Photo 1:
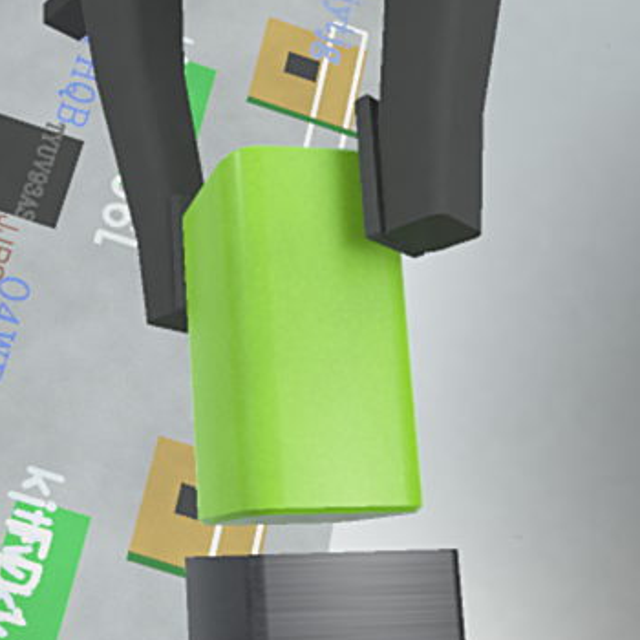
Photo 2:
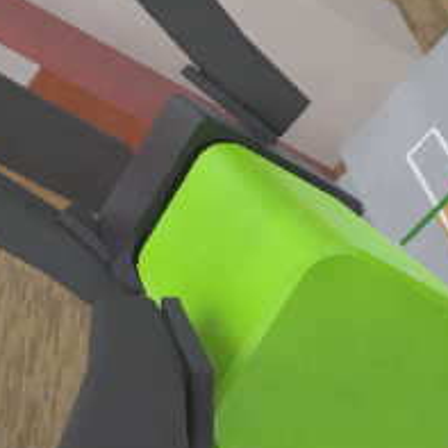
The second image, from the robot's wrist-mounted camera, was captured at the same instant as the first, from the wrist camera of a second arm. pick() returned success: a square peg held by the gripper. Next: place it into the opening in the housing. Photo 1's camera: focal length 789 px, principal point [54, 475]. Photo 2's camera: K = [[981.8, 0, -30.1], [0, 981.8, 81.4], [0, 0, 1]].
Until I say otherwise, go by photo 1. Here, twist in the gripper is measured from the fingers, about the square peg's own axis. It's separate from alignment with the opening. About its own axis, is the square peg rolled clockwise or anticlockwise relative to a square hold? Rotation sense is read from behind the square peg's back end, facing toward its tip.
Clockwise
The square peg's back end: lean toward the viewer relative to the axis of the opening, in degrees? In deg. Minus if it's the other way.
-1
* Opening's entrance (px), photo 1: [307, 552]
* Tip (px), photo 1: [303, 519]
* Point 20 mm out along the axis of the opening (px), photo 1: [299, 429]
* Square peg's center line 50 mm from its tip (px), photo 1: [282, 220]
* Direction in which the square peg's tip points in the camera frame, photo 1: [0.03, 0.99, -0.12]
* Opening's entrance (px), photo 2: [236, 240]
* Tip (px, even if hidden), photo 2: [242, 244]
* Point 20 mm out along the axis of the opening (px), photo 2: [266, 279]
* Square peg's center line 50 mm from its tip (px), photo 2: [346, 376]
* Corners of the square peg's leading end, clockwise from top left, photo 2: [215, 137], [354, 215], [269, 347], [132, 272]
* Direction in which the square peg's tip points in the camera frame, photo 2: [0.03, -0.14, 0.99]
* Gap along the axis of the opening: 5.3 mm
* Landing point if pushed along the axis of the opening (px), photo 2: [235, 234]
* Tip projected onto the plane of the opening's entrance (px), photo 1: [305, 553]
